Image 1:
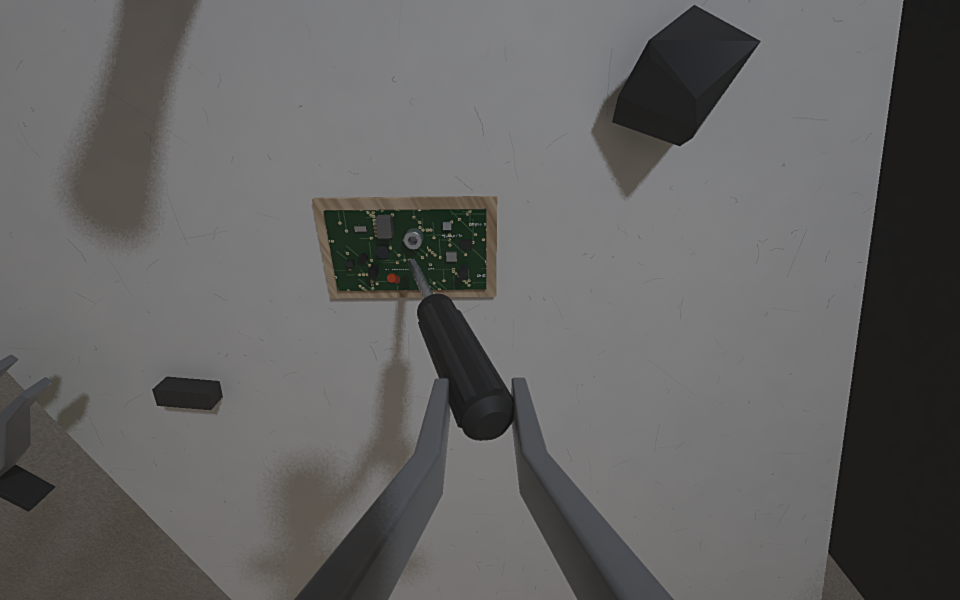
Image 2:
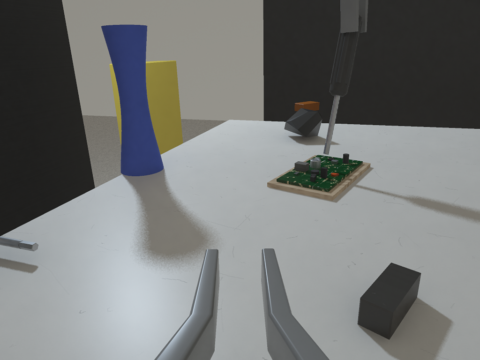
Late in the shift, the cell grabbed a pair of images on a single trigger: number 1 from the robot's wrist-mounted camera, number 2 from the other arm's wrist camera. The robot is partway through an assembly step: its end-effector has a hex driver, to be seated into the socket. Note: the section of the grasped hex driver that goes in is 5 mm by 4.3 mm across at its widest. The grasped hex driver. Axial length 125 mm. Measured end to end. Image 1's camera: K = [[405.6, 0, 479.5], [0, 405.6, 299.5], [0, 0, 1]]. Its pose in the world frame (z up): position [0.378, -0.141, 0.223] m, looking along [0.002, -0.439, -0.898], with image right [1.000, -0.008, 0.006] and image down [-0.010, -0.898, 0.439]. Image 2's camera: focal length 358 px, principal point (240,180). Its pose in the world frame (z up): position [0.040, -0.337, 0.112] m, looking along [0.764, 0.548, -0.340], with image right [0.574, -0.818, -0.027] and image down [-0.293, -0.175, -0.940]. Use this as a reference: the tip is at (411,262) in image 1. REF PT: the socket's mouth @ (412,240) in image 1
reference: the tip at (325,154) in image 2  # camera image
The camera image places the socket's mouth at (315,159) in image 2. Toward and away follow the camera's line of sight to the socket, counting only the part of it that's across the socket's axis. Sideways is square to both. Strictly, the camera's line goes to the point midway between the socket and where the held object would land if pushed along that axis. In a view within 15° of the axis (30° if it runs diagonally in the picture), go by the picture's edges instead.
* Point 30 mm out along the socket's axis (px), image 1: (403,260)
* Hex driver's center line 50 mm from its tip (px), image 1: (432,304)
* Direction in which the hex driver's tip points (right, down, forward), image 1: [-0.32, -0.43, 0.84]
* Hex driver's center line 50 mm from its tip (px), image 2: (336,99)
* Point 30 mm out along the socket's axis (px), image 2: (317,128)
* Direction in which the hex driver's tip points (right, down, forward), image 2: [-0.17, 0.98, 0.10]
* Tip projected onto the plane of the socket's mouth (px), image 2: (325,161)
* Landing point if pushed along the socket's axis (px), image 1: (413,258)
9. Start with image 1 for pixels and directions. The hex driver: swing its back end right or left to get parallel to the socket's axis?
Left
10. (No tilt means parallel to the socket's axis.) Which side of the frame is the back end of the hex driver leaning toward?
Right
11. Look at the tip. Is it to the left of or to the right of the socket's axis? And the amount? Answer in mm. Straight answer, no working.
Right, 4.2 mm
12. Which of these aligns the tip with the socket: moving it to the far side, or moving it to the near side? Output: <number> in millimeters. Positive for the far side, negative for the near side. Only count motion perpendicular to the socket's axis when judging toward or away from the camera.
-8.9
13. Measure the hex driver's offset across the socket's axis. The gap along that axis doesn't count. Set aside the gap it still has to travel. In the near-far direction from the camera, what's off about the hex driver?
It's too far from the camera.
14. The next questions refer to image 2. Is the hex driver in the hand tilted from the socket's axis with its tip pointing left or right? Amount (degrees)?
Left, 8 degrees
